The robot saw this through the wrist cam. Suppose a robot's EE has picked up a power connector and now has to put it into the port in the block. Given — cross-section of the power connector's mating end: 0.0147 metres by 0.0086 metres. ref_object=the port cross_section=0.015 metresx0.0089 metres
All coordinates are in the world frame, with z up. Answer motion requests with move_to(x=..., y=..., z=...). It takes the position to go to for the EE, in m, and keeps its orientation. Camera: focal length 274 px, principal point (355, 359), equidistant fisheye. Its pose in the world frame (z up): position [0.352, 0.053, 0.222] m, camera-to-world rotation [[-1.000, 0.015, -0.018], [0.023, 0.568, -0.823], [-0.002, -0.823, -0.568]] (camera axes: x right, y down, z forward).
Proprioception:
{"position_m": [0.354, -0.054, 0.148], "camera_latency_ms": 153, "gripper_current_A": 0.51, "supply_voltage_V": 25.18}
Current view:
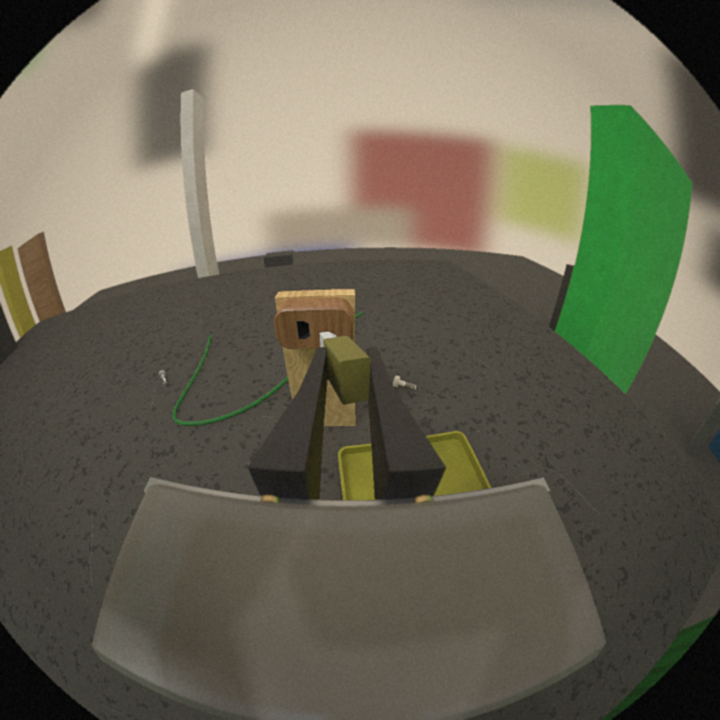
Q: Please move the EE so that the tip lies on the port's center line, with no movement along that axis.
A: move_to(x=0.376, y=-0.054, z=0.132)
